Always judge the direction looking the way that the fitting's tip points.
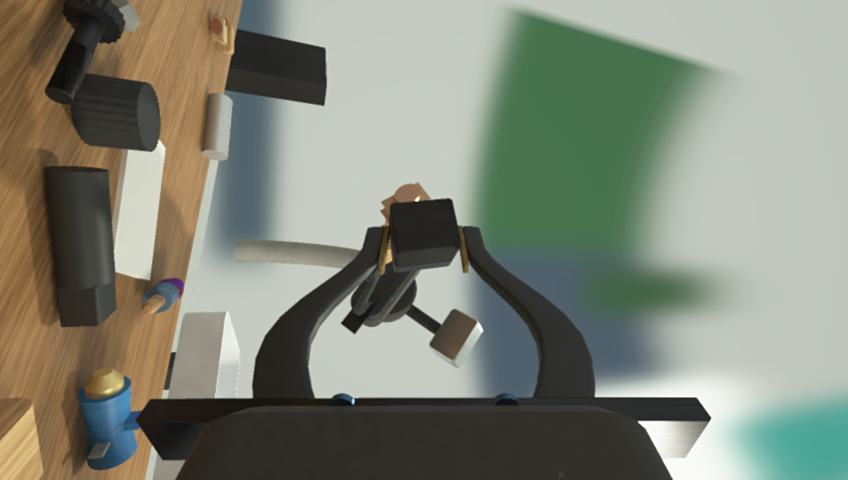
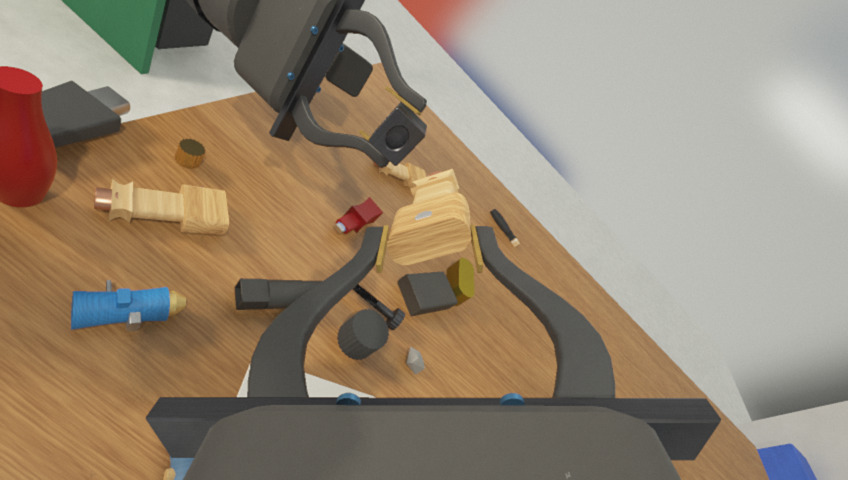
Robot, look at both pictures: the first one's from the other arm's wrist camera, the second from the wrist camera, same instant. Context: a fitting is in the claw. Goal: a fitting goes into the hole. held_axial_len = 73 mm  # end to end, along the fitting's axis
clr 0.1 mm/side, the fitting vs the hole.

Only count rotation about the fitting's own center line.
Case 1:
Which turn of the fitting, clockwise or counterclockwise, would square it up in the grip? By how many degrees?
Clockwise, 19°
